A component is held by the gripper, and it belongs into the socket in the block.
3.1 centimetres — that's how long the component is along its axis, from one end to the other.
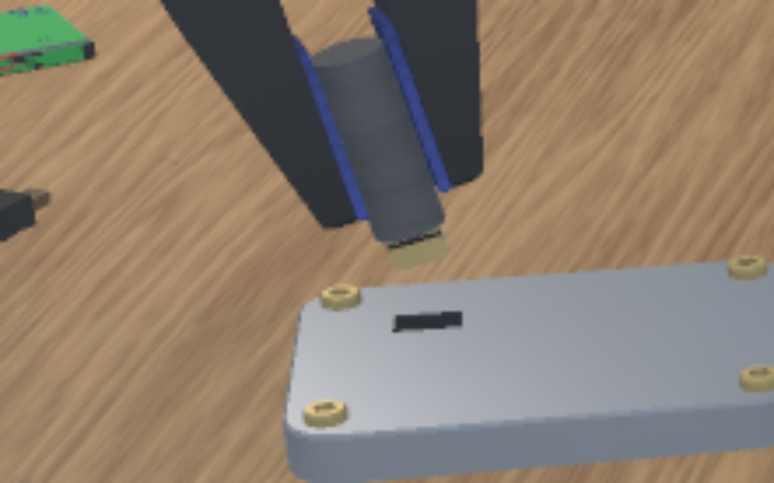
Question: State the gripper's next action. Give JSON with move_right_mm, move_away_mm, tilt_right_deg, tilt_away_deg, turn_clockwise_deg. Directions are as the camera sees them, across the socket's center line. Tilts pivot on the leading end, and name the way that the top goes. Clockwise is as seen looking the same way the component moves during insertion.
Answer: {"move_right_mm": -0.2, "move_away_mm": -10.7, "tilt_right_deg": 12, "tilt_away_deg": -1, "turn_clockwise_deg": 5}

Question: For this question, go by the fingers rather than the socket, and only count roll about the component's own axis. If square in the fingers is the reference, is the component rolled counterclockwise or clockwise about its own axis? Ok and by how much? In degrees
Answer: Can't tell exactly from this view: probably between 27 deg clockwise and 3 deg counterclockwise. A closer look or another angle would help.

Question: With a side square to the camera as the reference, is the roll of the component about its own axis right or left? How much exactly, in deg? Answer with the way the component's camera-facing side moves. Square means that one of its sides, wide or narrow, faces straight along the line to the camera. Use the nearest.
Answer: Hard to tell from this view: probably between 16 deg left and 14 deg right. A closer look or another angle would help.
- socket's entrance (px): (428, 321)
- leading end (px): (422, 259)
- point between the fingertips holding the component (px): (398, 197)
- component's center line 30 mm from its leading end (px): (348, 57)
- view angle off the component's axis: 70 deg
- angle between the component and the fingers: 0 deg
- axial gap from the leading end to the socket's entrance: 4.7 mm
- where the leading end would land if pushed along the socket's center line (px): (426, 291)
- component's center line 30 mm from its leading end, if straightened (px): (395, 50)
